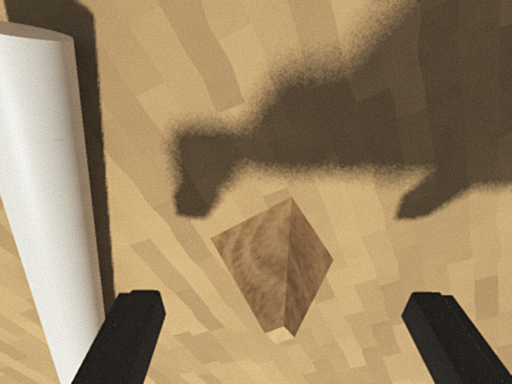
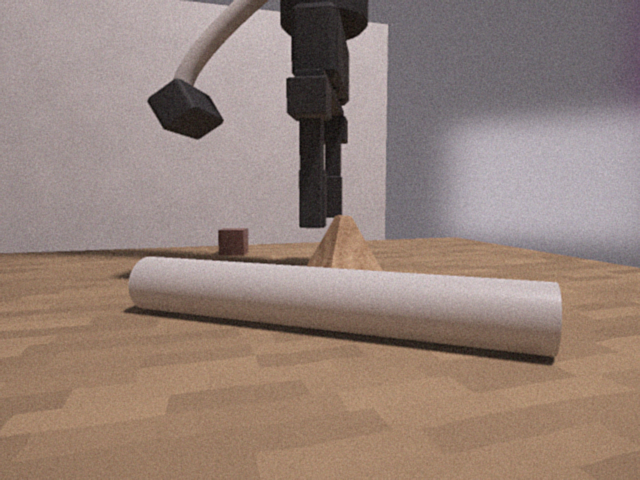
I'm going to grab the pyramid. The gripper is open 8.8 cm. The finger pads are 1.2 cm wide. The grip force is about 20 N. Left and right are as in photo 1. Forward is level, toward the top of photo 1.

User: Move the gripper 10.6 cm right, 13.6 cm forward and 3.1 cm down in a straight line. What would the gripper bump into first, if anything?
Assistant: The cube
